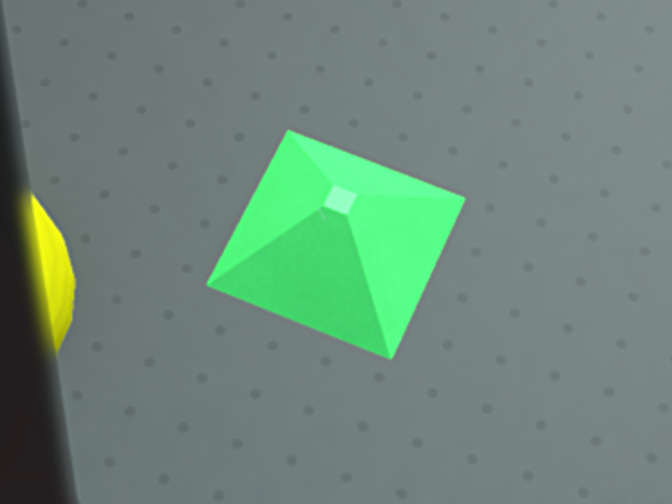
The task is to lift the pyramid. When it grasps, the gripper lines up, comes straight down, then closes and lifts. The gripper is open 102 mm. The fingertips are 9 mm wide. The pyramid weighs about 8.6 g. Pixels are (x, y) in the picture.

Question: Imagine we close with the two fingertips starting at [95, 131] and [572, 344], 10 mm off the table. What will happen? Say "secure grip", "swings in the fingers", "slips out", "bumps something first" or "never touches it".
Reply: slips out
